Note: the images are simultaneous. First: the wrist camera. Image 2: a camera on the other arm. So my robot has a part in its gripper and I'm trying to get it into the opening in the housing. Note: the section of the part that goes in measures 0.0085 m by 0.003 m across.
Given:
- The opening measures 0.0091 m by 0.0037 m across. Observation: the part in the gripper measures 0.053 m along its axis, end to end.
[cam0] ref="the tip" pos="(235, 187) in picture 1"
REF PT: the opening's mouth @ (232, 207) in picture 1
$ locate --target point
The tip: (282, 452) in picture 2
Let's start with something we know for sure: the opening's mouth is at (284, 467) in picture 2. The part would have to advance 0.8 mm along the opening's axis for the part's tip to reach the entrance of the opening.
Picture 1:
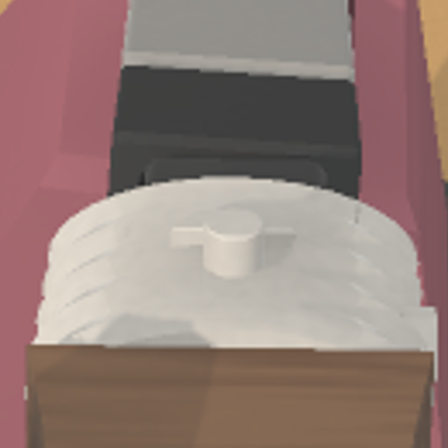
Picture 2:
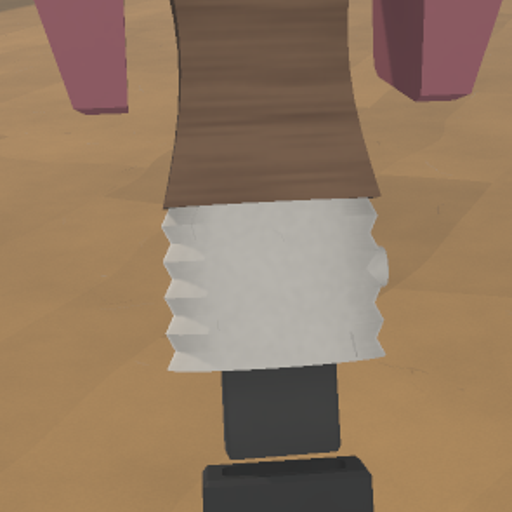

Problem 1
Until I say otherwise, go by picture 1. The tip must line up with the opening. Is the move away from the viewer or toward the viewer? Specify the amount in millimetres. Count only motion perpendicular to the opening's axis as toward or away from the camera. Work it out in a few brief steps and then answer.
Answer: Picture 1: tip at (235, 187), opening at (232, 207)
Picture 2: tip at (282, 452), opening at (284, 467)
Let g be the gap along the axis, d the offset away from picture 1's camera, and s the offset to the right in picture 1
s ≈ 0.1 mm
In picture 1 it looks -0.9 mm out along the axis: 0.47 g + 0.88 d = -0.9
In picture 2 it looks 1.1 mm out along the axis: 0.98 g - 0.19 d + 0.02 s = 1.1
Solving: g = 0.8 mm, d = -1.5 mm
Answer: 1.5 mm away
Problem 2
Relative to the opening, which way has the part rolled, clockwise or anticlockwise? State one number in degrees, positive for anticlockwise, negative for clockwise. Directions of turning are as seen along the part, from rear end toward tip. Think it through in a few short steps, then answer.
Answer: Across its tip, its midline runs from (150, 186) to (320, 189)
Matched to the opening, that would run from (150, 181) to (319, 193)
So it's rolled about 3° anticlockwise
Answer: 3
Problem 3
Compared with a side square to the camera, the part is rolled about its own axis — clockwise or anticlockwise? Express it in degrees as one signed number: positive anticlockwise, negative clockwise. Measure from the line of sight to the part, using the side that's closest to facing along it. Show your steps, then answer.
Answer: Across its tip, its midline runs from (150, 186) to (320, 189)
Square to the camera, that would run from (150, 186) to (320, 189)
So it's rolled about 0°
Answer: 0
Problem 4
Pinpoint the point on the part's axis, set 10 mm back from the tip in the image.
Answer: (232, 301)
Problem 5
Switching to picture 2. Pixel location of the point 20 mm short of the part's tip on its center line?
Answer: (268, 182)
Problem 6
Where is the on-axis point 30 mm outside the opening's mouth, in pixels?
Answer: (265, 59)
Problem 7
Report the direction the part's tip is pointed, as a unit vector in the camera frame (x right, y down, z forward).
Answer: [0.06, 0.99, -0.10]
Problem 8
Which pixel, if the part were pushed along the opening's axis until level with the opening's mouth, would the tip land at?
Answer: (283, 464)
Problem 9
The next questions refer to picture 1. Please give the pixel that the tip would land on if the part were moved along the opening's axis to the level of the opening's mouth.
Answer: (235, 179)
